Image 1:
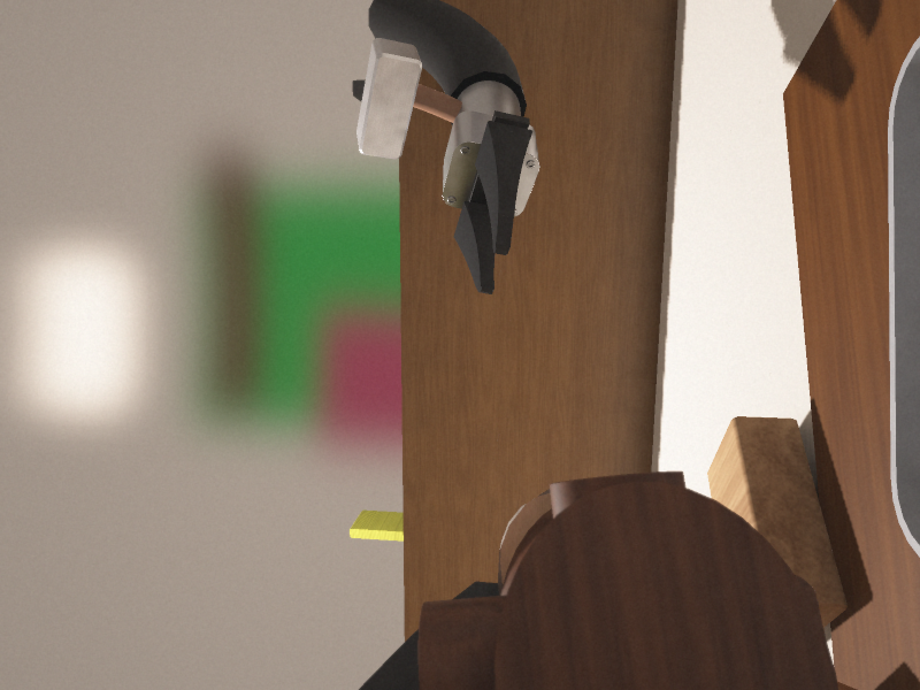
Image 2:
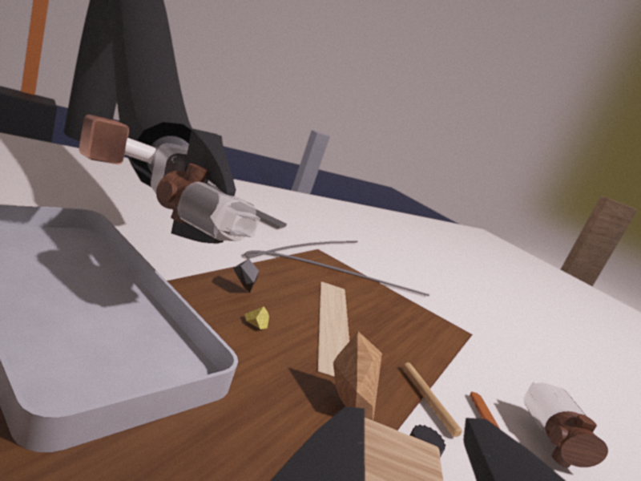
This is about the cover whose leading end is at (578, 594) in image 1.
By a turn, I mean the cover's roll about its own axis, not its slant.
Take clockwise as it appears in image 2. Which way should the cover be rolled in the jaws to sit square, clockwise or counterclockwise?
counterclockwise
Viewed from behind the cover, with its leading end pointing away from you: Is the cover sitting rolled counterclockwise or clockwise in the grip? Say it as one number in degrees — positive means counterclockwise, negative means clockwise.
9
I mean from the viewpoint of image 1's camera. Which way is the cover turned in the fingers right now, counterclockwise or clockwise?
counterclockwise
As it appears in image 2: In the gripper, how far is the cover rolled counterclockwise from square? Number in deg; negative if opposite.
-9
